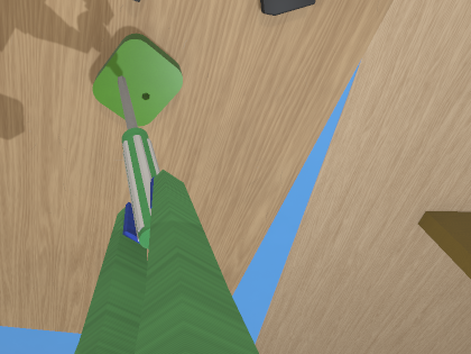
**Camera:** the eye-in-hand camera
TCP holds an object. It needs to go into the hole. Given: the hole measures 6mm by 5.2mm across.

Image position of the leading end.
(121, 79)
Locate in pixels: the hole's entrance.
(145, 96)
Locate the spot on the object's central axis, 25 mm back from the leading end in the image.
(125, 98)
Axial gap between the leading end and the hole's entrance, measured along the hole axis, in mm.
6 mm
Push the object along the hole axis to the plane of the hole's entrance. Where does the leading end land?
(122, 76)
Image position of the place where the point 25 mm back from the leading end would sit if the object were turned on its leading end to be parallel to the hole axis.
(117, 94)
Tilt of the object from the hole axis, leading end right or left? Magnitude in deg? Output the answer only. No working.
11 degrees left
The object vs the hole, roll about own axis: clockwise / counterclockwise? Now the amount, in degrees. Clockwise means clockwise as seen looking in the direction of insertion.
Unclear from this view: probably between 14 degrees clockwise and 22 degrees counterclockwise. A closer look or another angle would help.
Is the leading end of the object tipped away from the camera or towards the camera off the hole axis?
Towards
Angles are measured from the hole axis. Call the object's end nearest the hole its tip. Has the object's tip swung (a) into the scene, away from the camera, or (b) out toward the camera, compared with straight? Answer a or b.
b
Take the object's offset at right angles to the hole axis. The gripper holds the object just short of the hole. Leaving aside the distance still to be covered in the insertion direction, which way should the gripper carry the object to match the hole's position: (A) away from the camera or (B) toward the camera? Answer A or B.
A
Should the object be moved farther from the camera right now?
Yes
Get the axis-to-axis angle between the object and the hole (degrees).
12
